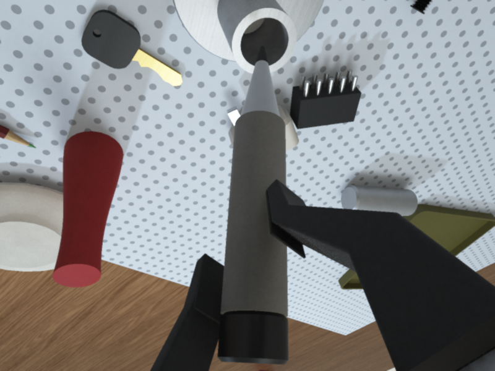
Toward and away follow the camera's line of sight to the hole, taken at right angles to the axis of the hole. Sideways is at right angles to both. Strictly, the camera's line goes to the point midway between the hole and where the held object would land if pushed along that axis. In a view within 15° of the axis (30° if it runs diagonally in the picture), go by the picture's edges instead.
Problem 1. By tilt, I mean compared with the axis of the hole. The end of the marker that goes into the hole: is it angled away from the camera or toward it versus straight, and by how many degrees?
Toward the camera, 7°
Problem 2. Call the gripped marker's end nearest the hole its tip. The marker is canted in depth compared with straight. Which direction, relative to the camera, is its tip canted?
Toward the camera
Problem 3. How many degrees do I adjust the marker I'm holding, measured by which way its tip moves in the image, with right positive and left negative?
-21°
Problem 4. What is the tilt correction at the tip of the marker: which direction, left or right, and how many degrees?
Left, 21°
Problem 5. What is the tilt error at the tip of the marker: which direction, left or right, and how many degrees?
Right, 21°
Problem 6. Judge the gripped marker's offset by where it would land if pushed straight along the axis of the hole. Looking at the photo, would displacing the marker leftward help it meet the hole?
No
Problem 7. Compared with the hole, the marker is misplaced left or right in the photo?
Left
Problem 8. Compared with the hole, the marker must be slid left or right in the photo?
Right
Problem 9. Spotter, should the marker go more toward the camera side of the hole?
No
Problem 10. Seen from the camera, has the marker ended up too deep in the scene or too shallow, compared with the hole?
Too shallow
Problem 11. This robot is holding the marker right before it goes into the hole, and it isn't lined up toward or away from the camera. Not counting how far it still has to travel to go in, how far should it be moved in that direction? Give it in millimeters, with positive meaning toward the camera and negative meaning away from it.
-5 mm
